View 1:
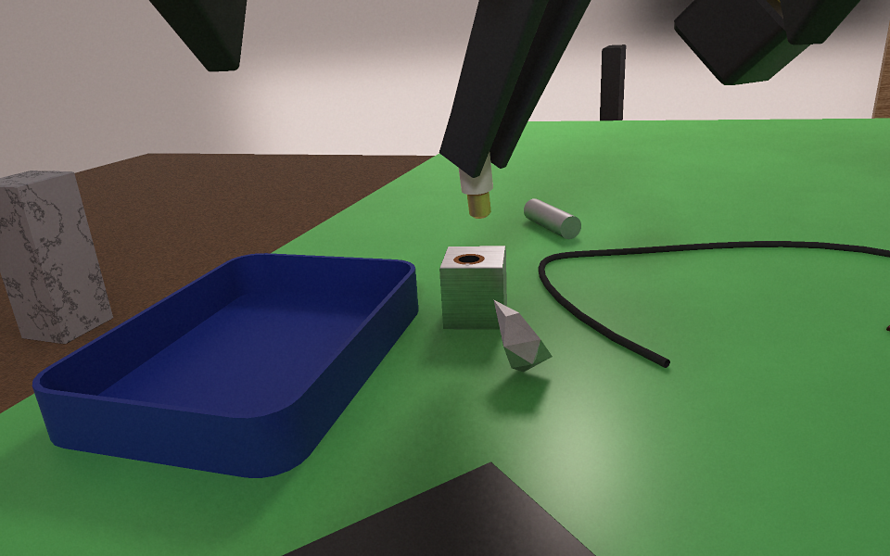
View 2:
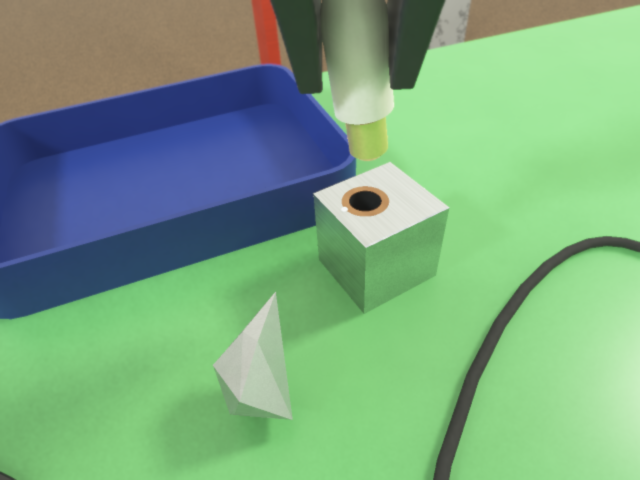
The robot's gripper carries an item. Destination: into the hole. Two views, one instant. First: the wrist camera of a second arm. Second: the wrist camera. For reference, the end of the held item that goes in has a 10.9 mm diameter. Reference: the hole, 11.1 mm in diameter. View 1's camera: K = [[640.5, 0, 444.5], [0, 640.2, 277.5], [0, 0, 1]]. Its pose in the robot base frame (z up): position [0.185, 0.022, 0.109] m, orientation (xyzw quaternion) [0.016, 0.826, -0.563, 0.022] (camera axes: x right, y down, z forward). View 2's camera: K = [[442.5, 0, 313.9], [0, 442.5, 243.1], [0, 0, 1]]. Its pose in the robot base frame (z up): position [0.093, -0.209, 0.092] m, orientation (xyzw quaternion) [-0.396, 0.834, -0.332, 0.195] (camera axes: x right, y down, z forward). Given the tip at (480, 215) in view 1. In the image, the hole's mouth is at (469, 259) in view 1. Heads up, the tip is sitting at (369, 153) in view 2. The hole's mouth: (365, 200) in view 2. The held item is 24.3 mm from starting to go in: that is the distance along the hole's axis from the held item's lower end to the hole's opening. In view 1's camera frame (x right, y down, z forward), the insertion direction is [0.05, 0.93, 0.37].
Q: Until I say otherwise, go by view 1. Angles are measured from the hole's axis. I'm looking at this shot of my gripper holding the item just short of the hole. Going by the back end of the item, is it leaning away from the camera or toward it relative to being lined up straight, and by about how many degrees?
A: Toward the camera, 6°

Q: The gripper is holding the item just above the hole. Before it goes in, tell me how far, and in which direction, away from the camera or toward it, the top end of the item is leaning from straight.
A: 6 degrees, toward the camera

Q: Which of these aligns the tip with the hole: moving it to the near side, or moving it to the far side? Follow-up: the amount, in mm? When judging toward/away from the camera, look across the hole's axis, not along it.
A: Far side, 4.8 mm

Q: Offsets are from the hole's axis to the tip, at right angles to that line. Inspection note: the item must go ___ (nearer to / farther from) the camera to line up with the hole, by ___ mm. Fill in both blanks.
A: Farther from, 4.8 mm

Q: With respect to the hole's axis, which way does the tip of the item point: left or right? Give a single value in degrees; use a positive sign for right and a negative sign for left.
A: +4

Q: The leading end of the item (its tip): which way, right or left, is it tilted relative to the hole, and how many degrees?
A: Right, 4°

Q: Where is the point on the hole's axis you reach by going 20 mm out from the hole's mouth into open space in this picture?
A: (467, 221)

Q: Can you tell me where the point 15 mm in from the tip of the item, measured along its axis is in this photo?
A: (477, 187)

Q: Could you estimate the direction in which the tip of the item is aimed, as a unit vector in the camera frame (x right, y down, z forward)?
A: [0.13, 0.88, 0.45]

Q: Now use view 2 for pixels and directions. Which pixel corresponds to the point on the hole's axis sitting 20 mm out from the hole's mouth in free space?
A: (366, 150)

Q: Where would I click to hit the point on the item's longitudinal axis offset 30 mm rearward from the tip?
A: (356, 47)

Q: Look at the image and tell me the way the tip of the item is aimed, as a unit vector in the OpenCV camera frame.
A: [0.19, 0.70, 0.69]

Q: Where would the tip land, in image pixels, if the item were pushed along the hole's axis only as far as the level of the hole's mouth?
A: (367, 217)

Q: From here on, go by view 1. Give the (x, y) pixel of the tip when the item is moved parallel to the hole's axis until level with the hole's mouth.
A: (482, 261)

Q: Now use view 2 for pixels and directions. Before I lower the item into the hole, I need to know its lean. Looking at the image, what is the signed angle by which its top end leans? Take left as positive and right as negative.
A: 7°

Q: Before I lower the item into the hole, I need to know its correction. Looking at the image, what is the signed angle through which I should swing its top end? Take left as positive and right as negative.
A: -7°
